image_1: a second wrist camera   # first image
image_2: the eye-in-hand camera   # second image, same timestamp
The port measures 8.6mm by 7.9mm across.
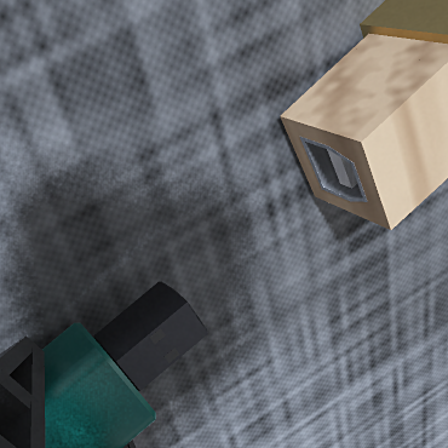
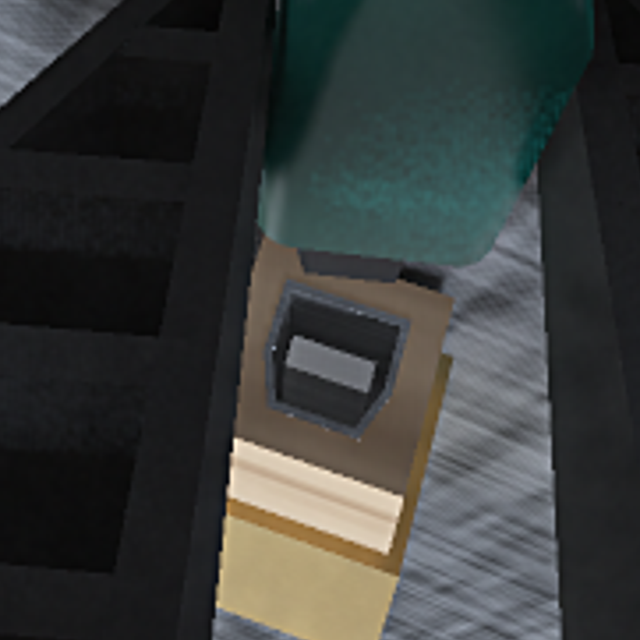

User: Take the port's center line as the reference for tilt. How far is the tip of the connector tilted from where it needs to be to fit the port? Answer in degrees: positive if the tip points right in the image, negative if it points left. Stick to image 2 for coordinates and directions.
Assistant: -4°
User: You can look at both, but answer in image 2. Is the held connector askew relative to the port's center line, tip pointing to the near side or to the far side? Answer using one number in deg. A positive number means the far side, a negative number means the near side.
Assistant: 1
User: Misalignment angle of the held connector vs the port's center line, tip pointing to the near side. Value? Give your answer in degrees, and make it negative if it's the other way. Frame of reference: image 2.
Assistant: -1
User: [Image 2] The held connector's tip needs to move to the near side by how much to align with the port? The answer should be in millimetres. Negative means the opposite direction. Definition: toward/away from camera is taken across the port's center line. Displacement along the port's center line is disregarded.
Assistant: 0
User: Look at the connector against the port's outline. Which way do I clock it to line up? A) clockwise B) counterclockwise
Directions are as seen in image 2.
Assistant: A
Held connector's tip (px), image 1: (186, 308)
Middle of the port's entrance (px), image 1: (335, 172)
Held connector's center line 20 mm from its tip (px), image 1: (71, 406)
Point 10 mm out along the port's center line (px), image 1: (278, 224)
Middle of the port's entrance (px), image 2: (331, 360)
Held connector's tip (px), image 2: (352, 220)
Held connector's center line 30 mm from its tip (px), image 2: (426, 1)
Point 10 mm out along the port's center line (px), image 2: (337, 312)
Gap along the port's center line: 26 mm
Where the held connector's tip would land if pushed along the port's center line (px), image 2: (332, 360)
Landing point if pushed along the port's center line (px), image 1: (334, 172)
